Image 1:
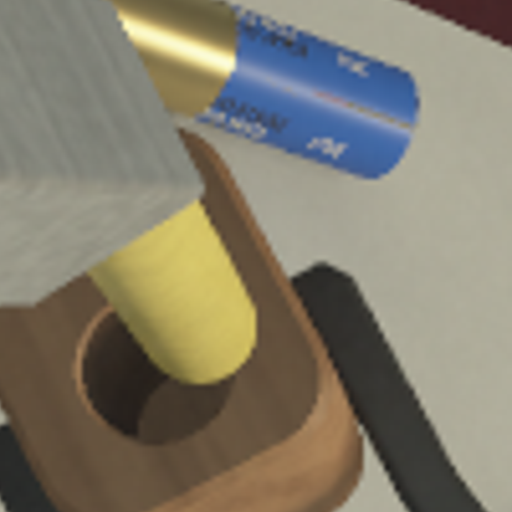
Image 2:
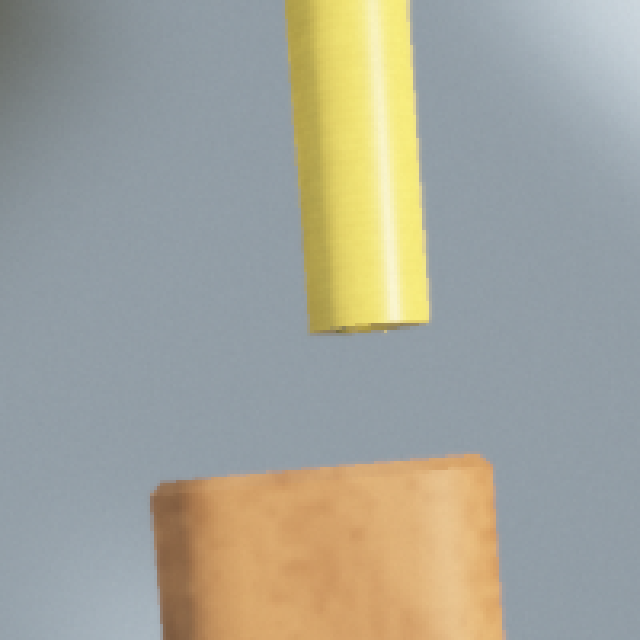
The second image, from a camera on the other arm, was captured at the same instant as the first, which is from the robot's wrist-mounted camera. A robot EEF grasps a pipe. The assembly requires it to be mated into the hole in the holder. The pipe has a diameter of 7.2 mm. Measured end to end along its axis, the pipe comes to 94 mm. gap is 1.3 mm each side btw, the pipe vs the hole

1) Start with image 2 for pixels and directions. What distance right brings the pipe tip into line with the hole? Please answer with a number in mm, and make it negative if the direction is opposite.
-3.9
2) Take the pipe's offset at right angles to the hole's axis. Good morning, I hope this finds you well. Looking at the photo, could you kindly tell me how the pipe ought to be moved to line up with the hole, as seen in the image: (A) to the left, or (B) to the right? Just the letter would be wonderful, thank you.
A
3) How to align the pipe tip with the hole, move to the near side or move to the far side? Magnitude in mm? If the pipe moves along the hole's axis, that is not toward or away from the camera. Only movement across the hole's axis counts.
0.9 mm to the far side
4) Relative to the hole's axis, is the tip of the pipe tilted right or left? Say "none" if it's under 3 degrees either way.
none
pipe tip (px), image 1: (199, 327)
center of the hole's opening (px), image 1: (155, 366)
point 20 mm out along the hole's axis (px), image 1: (104, 296)
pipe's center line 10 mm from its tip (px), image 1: (176, 290)
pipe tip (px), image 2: (369, 328)
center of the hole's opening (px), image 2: (315, 468)
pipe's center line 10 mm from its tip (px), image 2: (357, 157)
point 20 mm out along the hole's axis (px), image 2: (289, 133)
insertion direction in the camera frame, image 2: [0.09, 0.99, 0.13]
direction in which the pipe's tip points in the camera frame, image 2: [0.09, 0.99, 0.13]
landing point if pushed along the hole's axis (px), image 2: (379, 462)
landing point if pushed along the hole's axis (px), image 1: (215, 353)
